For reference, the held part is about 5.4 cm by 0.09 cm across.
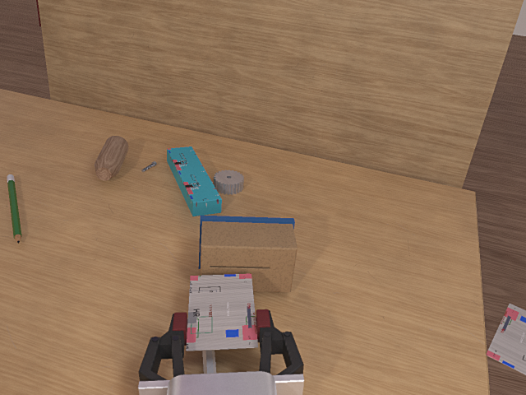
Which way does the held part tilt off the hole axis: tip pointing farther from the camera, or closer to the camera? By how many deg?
0 degrees
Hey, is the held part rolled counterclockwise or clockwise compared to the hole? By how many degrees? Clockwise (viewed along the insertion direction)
counterclockwise, 4 degrees
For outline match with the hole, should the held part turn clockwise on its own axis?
yes
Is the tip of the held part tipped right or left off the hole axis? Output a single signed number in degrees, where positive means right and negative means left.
0
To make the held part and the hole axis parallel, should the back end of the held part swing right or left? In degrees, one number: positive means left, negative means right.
0
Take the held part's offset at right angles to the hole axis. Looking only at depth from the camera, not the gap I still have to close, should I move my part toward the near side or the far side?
Toward the far side.
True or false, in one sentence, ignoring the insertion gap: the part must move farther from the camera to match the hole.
True, it must move farther from the camera.
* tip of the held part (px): [221, 275]
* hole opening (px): [240, 267]
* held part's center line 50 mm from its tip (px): [221, 315]
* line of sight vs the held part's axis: 40 degrees
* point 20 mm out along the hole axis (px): [240, 282]
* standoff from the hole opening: 16 mm
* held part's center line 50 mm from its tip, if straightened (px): [221, 315]
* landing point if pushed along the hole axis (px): [220, 263]
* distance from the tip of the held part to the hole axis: 18 mm
